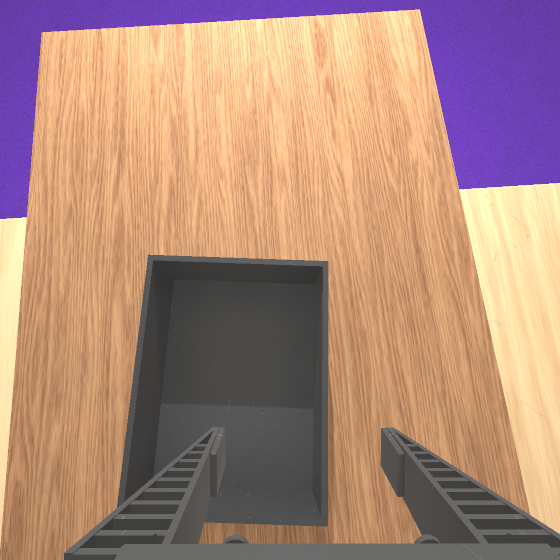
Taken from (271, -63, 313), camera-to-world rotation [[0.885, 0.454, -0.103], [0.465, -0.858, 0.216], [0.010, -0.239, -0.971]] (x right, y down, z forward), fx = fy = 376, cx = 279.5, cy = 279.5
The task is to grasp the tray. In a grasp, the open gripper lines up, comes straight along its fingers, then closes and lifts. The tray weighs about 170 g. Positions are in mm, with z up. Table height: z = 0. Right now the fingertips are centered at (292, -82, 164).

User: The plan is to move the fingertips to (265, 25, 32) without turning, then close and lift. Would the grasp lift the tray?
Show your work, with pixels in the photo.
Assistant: Open fingertips: (286, 265) and (359, 265)
Their height above the table: 32 mm
Way in: a finger hits the tray at (286, 265).
Answer: No

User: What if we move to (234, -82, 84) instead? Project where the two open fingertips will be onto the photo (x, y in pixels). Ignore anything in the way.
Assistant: (157, 371) and (254, 371)

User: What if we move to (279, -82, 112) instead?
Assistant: (217, 414) and (330, 414)
